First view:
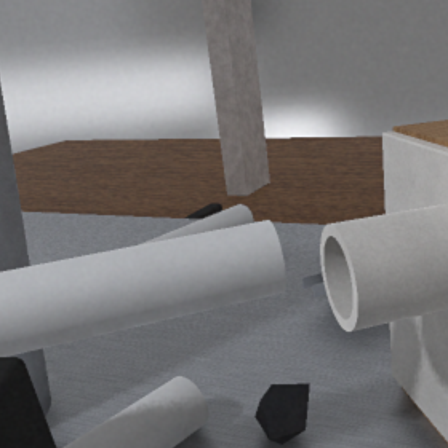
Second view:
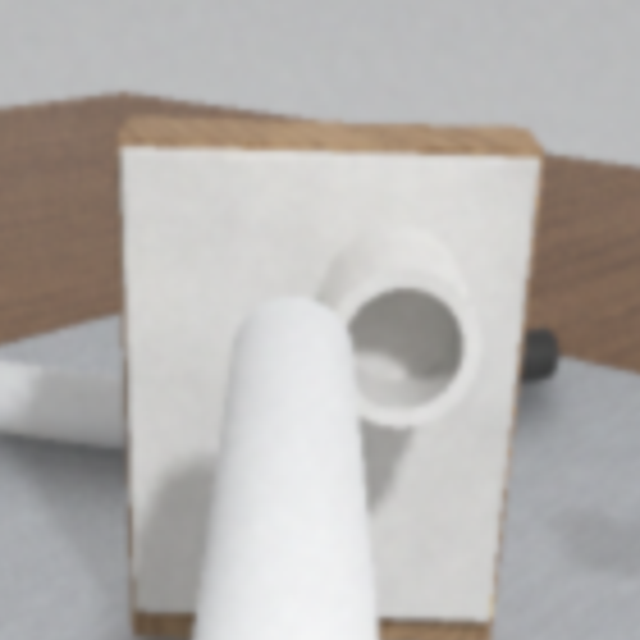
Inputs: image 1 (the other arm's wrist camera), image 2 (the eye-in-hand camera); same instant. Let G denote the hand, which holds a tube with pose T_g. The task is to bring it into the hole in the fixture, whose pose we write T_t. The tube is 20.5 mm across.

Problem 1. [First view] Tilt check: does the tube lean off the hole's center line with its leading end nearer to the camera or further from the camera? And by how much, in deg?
0°

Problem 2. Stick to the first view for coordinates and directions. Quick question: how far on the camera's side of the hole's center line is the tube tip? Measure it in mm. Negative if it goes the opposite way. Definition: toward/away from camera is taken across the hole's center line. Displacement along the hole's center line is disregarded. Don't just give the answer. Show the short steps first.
The first view: leading end at x=275, y=256, hole at x=337, y=277
The second view: leading end at x=292, y=358, hole at x=402, y=350
Let g be the gap along the axis, d the offset away from the first view's camera, and s the offset downward in the first view
s ≈ -8.6 mm
In the first view it looks 15.6 mm out along the axis: 0.96 g + 0.29 d + 0.01 s = 15.6
In the second view it looks -18.4 mm across the axis (right is positive): -0.99 d + 0.14 s = -18.4
Solving: g = 11.1 mm, d = 17.4 mm
So: -17.4

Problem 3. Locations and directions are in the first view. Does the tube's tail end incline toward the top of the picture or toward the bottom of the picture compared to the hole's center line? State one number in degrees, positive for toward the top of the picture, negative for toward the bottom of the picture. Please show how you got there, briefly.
Leading end at x=275, y=256
50 mm back along its center line: x=84, y=297
If it were straight, that would be at x=82, y=291
The difference has a component of 5.4 px toward the bottom of the picture
At about 3.96 px/mm, that's 5.4 / 3.96 = 1.4 mm
Its tail end leans asin(1.4 / 50) = 2° that way, so its leading end points toward the top of the picture
So: -2

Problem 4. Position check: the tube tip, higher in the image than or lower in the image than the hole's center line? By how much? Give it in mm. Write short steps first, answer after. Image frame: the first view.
Leading end at x=275, y=256, hole at x=337, y=277
Gap along the axis ≈ 11.2 mm
Pushed straight in, it lands at x=314, y=249
Its miss has a component of 32.3 px toward the top of the picture
Scale that way ≈ 3.74 px/mm
Offset = 32.3 / 3.74 = 8.6 mm
So: 8.6 mm higher
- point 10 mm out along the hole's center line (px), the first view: x=299, y=285
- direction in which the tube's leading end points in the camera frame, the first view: [0.94, -0.19, 0.27]
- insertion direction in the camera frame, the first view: [0.95, -0.17, 0.28]
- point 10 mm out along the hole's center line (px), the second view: x=406, y=366
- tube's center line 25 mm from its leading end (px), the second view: x=290, y=409
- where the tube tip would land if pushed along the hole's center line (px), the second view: x=292, y=340
